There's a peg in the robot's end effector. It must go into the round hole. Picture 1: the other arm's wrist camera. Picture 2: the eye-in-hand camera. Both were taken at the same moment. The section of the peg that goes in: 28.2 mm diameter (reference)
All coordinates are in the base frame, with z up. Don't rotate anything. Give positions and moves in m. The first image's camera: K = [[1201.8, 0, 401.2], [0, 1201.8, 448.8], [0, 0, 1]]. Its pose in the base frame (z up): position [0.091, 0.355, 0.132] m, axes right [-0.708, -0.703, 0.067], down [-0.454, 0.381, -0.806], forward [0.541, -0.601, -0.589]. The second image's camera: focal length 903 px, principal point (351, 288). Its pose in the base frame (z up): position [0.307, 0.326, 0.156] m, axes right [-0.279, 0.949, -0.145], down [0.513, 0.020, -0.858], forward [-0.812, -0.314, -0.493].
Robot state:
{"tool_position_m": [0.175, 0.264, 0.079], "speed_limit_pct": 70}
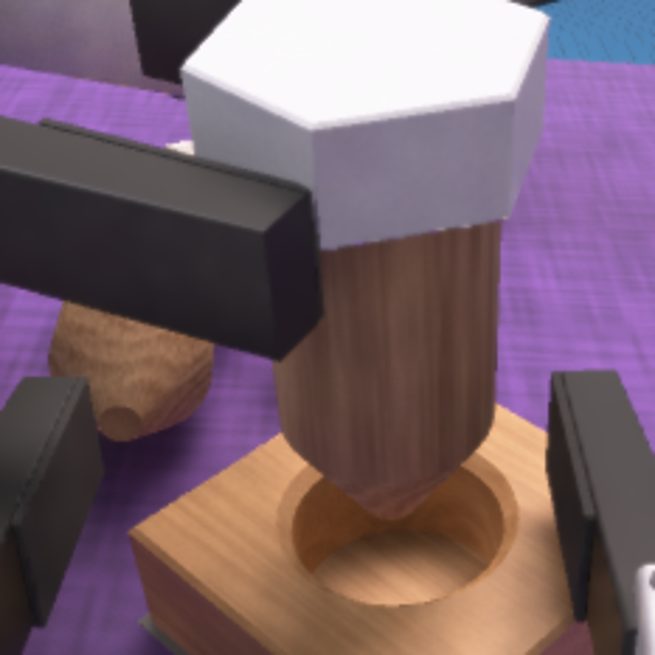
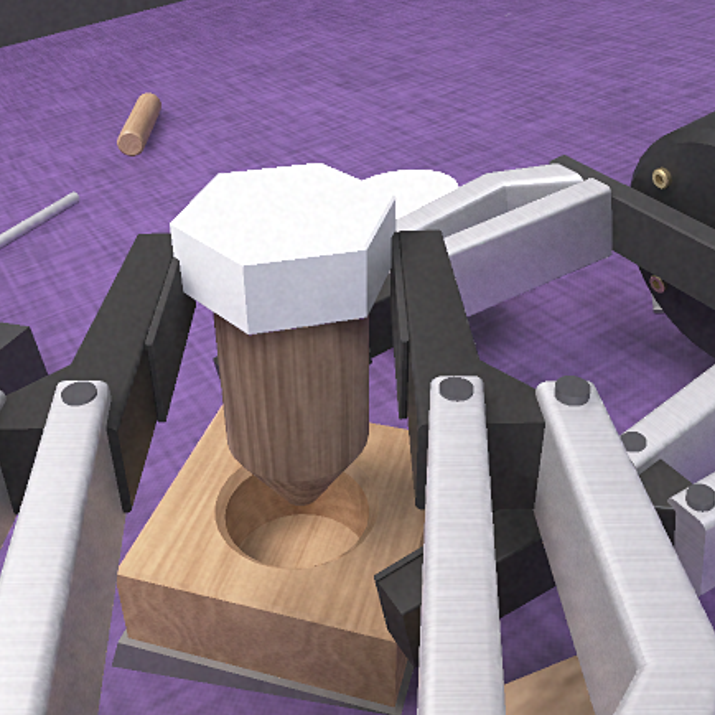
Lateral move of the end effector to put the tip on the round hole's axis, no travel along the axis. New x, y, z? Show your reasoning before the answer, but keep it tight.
Now at [0.175, 0.264, 0.079]
Move by [0.000, -0.001, 0.000]
x: 0.175 + 0.000 = 0.175
y: 0.264 - 0.001 = 0.263
z: 0.079 + 0.000 = 0.079
Final answer: [0.175, 0.263, 0.079]
